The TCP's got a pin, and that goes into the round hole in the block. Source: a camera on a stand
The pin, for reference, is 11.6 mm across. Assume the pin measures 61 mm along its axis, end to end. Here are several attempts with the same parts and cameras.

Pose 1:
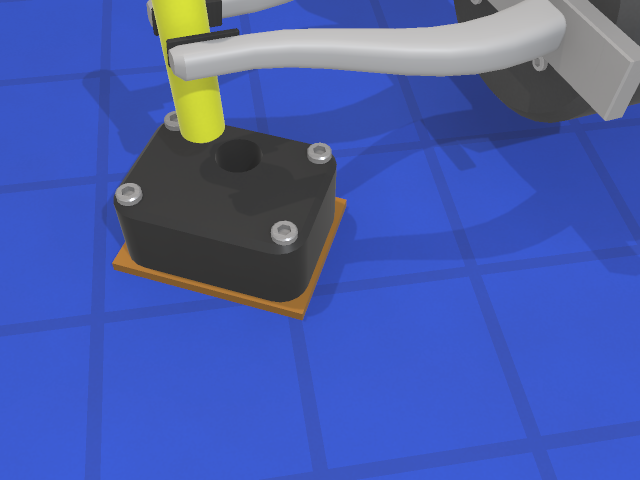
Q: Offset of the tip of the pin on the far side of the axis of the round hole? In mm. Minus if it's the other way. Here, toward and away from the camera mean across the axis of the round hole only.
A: -2

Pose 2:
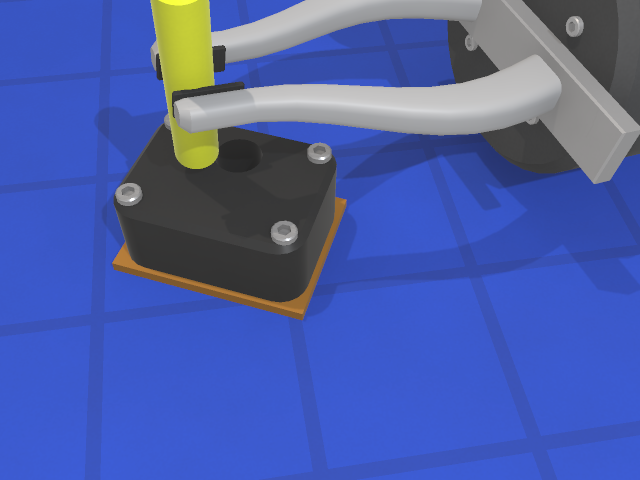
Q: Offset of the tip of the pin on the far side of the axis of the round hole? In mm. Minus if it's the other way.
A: -3

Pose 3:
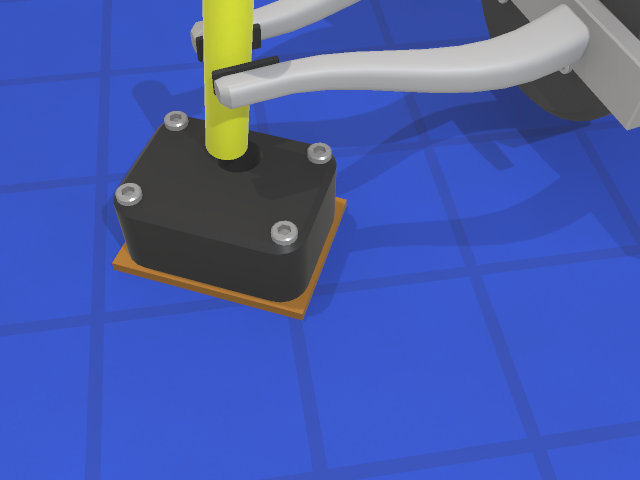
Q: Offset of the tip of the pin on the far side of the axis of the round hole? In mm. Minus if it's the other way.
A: +3

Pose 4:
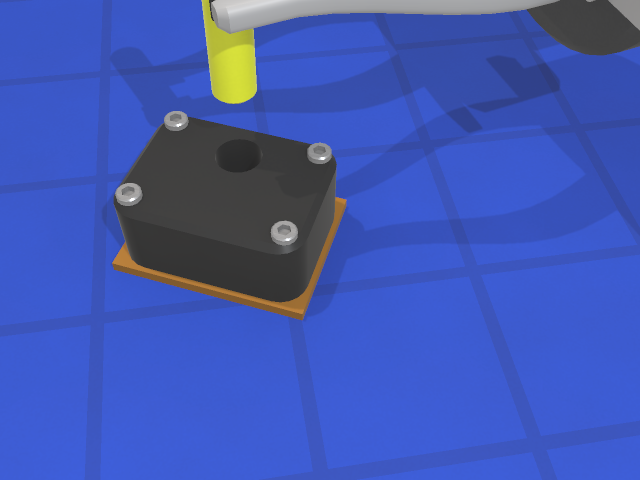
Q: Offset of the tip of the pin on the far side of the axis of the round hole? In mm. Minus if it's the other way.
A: +3

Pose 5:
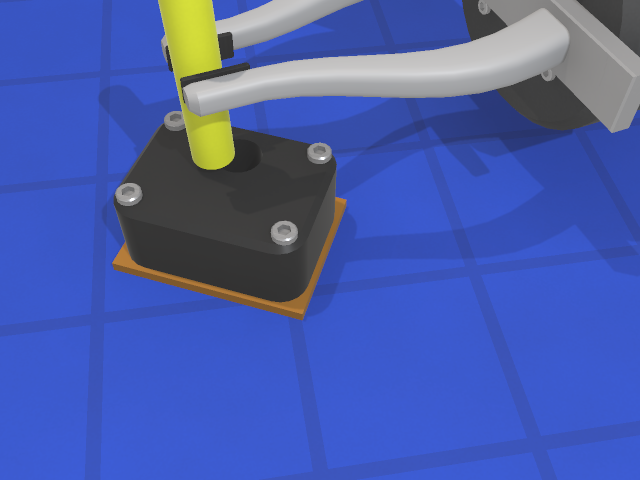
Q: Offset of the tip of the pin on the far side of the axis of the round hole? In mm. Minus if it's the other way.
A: -2
